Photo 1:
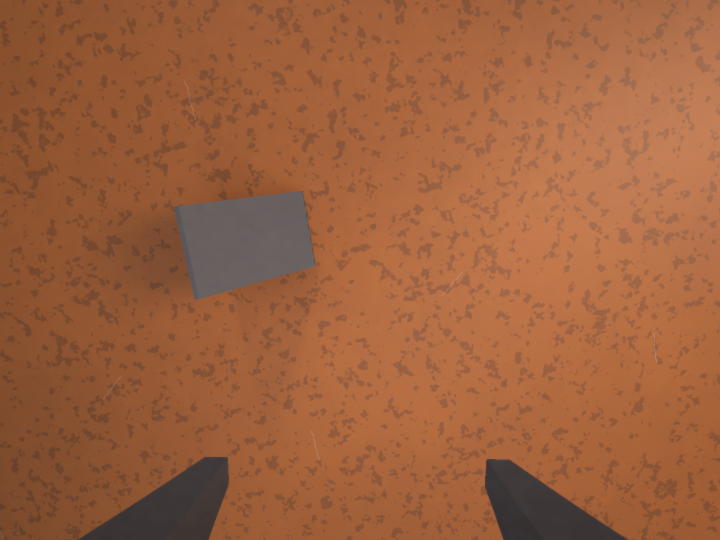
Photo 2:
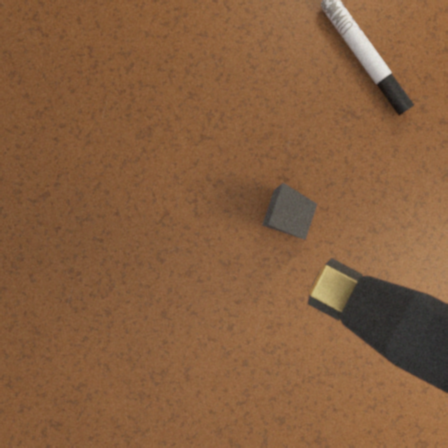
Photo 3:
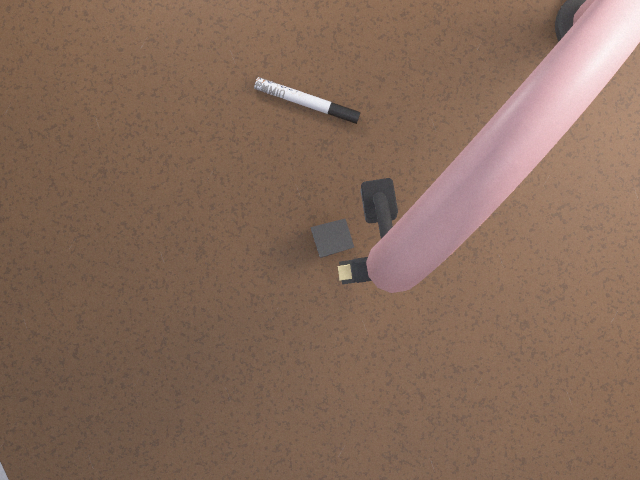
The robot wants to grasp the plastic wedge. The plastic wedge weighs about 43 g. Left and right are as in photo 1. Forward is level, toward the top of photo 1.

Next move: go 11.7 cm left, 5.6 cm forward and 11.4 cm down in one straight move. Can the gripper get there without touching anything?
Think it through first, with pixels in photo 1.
Path of the gripper's tip: (357, 470) to (119, 218)
Height above the table: 12.7 cm to 1.3 cm
After 13.5 cm, a finger hits the plastic wedge at (221, 257).
Answer: No
